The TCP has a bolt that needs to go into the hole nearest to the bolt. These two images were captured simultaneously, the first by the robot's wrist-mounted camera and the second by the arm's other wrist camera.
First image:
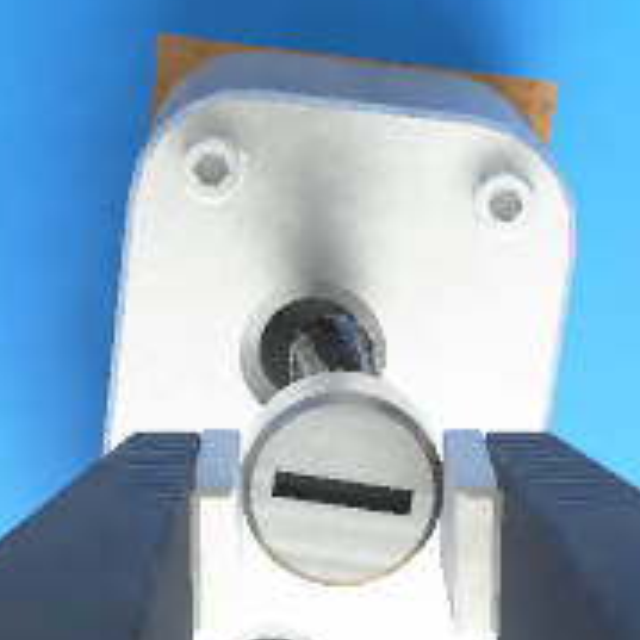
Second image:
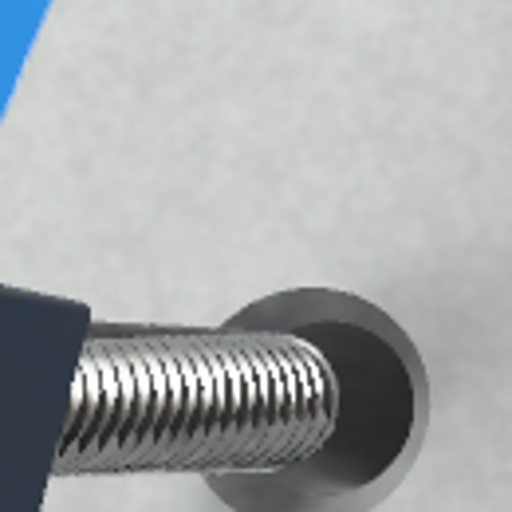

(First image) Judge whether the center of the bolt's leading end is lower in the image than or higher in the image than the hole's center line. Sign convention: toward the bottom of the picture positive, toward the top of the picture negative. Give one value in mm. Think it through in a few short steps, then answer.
Leading end at (332, 355), hole at (312, 354)
Gap along the axis ≈ 0.1 mm
Pushed straight in, it lands at (332, 354)
Its miss has a component of 0.0 px toward the bottom of the picture
Scale that way ≈ 14.05 px/mm
Offset = 0.0 / 14.05 = 0.0 mm
=> 0.0

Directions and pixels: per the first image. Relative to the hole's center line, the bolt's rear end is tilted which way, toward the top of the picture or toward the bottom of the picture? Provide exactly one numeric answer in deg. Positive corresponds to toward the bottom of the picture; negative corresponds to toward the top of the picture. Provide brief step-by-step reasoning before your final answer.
Leading end at (332, 355)
30 mm back along its center line: (340, 469)
If it were straight, that would be at (340, 469)
The difference has a component of 0.0 px toward the bottom of the picture
At about 16.76 px/mm, that's 0.0 / 16.76 = 0.0 mm
Its rear end leans asin(0.0 / 30) = 0° that way
=> 0

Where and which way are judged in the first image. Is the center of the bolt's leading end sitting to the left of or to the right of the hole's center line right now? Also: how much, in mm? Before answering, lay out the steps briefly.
Leading end at (332, 355), hole at (312, 354)
Gap along the axis ≈ 0.1 mm
Pushed straight in, it lands at (332, 354)
Its miss has a component of 19.3 px to the right
Scale that way ≈ 14.36 px/mm
Offset = 19.3 / 14.36 = 1.3 mm
=> 1.3 mm right

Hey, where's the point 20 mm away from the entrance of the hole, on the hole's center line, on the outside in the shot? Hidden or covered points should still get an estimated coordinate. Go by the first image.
(315, 425)

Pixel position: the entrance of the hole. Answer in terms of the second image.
(307, 408)

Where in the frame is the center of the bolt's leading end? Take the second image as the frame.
(274, 401)

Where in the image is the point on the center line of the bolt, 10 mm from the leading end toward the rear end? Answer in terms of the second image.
(123, 399)

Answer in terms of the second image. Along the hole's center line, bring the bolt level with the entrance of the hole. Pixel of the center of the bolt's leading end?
(276, 401)
